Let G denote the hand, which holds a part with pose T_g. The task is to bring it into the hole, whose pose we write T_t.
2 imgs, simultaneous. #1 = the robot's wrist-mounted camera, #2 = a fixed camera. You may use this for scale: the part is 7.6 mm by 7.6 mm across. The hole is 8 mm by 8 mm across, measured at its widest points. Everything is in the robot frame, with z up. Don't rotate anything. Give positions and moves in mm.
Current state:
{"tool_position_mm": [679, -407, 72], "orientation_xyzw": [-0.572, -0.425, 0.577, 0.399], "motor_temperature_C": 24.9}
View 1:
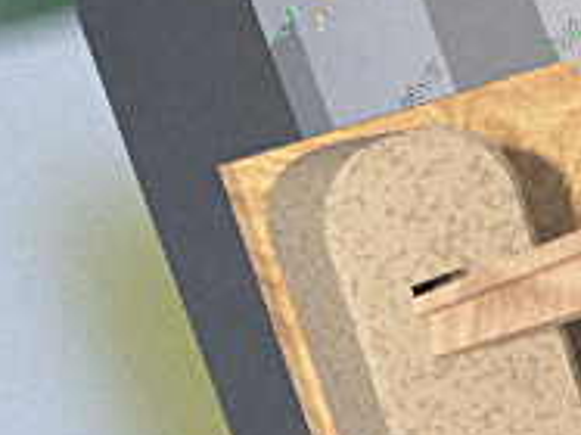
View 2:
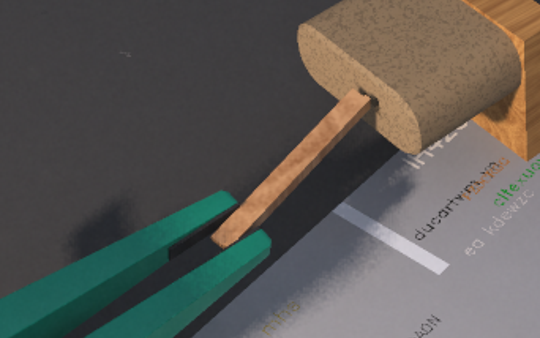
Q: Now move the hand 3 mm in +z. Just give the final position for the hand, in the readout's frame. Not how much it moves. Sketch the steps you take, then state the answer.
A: Now at [679, -407, 72]
Move by [0, 0, 3]
x: 679 + 0 = 679
y: -407 + 0 = -407
z: 72 + 3 = 75
=> [679, -407, 75]
